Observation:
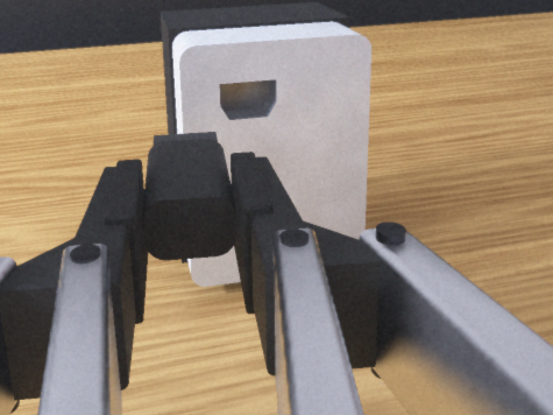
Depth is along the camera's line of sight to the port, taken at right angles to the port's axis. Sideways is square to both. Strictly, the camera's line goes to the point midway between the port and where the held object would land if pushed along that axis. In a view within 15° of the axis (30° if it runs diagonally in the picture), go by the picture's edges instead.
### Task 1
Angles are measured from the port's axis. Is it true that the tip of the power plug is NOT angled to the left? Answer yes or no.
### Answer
yes
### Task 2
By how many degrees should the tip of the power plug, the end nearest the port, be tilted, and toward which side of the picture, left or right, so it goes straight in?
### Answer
5° to the left
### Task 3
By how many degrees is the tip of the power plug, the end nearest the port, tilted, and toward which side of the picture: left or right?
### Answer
5° to the right
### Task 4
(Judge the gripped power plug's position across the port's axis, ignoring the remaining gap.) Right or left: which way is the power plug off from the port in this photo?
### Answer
It's off to the left.
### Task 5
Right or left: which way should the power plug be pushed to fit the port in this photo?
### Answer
It should be pushed to the right.
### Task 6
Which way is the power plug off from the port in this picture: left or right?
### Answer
left
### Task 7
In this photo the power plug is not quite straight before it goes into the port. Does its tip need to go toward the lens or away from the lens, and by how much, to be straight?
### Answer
Toward the lens, 2°
